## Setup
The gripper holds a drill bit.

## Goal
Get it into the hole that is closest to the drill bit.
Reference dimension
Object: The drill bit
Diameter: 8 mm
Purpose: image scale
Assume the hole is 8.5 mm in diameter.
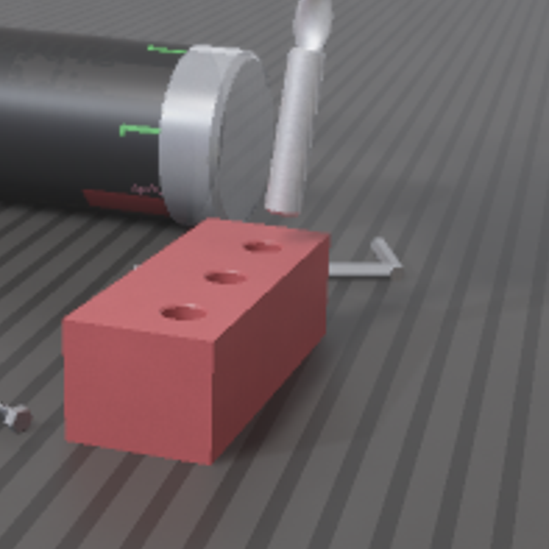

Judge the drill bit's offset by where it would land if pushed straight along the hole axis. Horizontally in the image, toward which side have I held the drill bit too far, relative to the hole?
The right.
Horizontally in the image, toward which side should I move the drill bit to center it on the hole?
The left.
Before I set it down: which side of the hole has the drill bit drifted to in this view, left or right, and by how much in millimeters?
Right, 4.0 millimeters
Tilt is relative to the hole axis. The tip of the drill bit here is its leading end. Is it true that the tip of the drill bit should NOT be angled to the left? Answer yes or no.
yes
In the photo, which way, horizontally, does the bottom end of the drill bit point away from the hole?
Left
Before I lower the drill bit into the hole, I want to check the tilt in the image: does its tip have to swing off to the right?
Yes
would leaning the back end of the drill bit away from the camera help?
no
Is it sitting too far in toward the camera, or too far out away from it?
Too far out away from it
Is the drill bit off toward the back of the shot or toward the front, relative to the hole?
Toward the back
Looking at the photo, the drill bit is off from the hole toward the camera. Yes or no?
No
